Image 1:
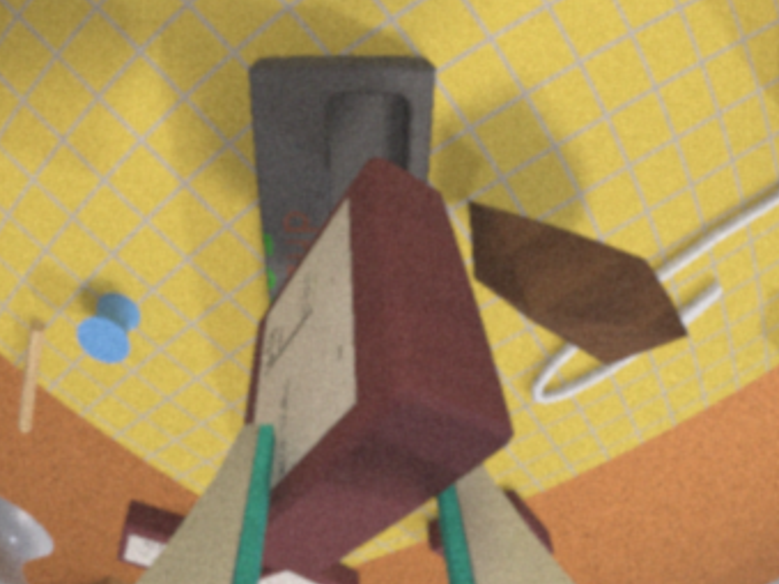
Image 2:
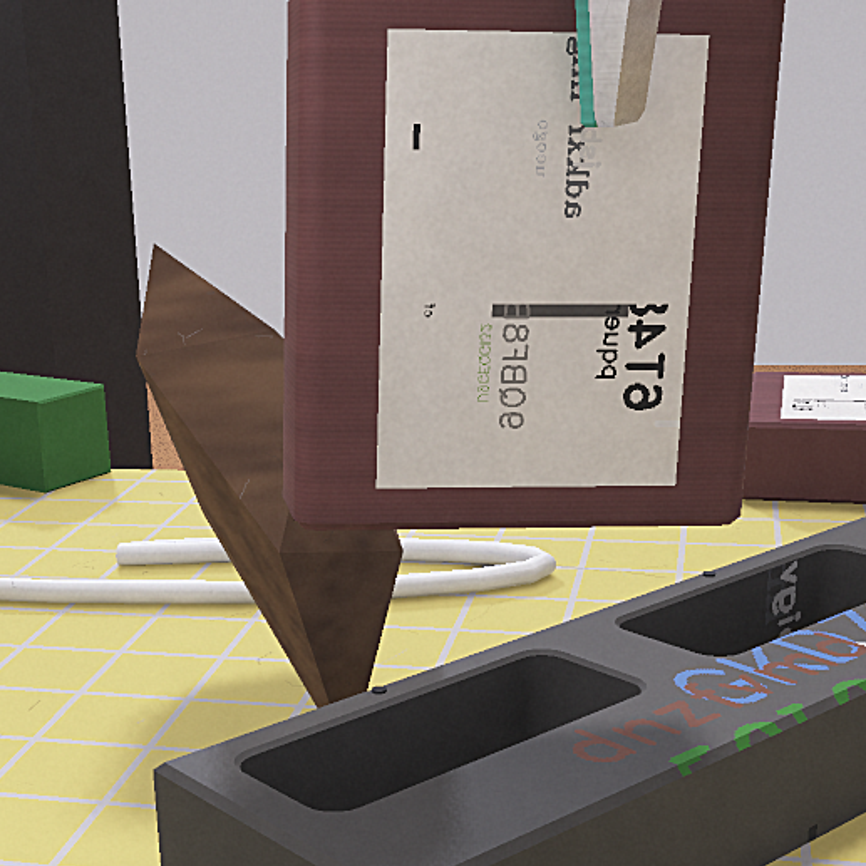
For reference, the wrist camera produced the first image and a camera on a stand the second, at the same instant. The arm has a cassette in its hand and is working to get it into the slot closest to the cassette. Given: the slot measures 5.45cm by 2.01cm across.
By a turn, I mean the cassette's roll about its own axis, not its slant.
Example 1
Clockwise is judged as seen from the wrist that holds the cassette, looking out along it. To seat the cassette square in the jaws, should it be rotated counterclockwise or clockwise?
Counterclockwise
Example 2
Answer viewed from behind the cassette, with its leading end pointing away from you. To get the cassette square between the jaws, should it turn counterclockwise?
Yes
